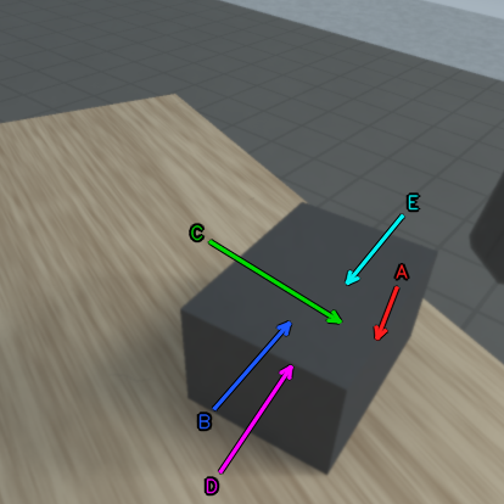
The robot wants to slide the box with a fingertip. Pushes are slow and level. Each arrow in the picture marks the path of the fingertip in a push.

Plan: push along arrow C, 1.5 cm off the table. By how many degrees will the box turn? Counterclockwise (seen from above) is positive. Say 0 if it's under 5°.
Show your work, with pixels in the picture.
The push goes from (210, 242) to (339, 321).
In the picture, it goes mostly right.
The center of mass is at (313, 324). Projected to the push's height, it's at (311, 336).
The push's line passes above the center of mass.
Pushing right, above the center of mass, turns it clockwise.
Answer: -42
